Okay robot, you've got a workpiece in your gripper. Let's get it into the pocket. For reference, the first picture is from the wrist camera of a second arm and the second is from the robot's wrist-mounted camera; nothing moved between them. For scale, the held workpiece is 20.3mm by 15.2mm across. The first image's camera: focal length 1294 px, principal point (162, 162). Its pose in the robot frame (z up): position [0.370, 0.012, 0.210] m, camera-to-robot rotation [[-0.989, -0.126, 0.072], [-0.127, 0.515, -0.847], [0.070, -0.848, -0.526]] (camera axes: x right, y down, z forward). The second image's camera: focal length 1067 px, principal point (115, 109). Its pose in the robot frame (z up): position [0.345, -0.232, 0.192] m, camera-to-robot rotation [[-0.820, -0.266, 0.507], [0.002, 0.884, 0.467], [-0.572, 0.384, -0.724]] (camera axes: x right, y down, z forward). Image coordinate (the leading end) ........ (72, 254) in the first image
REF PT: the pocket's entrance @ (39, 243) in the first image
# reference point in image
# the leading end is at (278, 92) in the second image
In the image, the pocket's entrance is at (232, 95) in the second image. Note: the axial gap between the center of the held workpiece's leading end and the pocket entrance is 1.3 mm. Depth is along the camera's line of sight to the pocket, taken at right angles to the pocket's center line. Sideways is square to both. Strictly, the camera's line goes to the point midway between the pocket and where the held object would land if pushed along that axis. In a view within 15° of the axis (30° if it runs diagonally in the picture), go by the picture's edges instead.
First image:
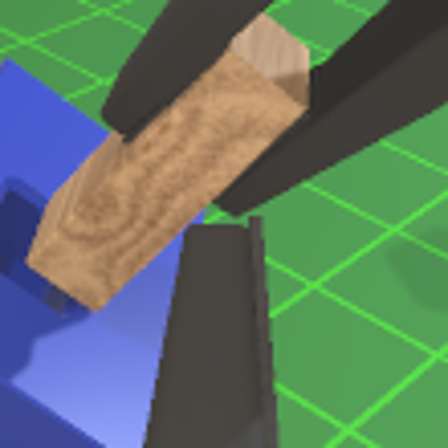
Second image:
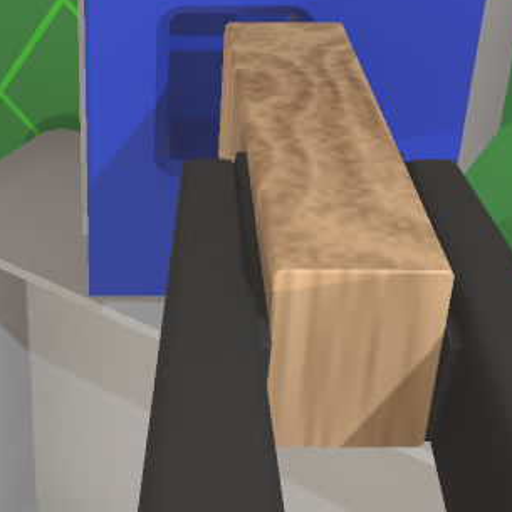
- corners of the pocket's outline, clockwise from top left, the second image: (169, 18), (304, 18), (291, 167), (166, 166)
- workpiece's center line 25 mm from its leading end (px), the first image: (160, 164)
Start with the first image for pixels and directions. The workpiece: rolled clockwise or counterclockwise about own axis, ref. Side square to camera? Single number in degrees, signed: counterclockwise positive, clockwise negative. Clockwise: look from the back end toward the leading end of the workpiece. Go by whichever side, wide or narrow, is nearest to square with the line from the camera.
+16
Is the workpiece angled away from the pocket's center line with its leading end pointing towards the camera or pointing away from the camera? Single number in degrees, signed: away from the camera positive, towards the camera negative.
0
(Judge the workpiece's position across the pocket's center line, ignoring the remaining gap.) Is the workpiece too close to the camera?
No.
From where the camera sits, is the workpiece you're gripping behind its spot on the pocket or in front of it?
Behind
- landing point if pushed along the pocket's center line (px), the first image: (67, 259)
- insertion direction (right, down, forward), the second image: [0.01, -0.47, 0.88]
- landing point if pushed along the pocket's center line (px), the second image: (277, 88)
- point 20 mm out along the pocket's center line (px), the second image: (247, 173)
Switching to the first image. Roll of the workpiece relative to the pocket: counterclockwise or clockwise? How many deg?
0°
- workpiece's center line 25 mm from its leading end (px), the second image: (306, 194)
